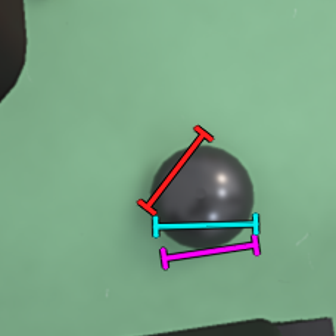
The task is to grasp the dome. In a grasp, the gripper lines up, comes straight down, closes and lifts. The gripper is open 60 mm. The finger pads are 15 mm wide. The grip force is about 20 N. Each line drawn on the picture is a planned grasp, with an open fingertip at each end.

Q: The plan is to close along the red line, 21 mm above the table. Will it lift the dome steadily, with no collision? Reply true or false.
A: false
